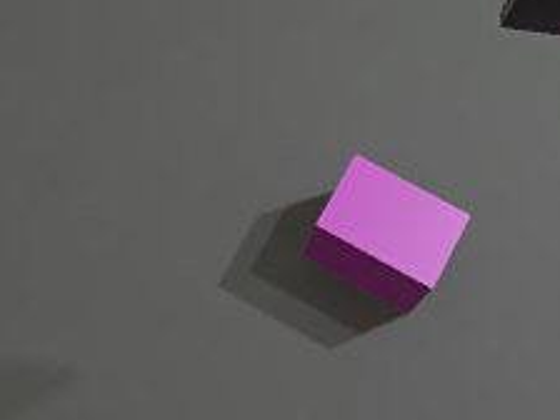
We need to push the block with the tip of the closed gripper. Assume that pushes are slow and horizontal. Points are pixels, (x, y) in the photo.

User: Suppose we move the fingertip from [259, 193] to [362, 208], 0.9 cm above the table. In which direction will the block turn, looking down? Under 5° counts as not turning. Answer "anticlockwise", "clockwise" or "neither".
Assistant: clockwise
